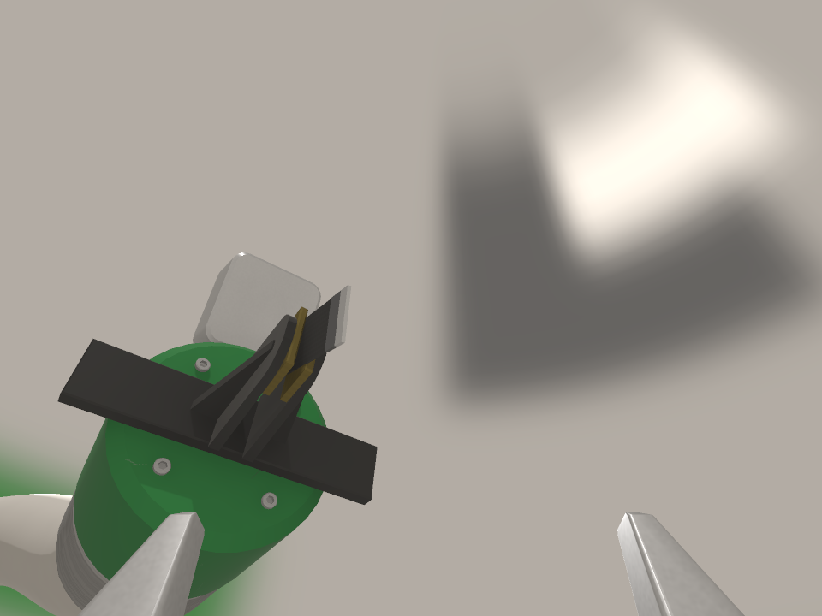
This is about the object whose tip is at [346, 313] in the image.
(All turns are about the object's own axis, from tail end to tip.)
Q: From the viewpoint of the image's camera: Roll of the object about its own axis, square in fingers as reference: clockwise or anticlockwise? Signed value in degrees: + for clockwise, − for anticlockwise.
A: -12
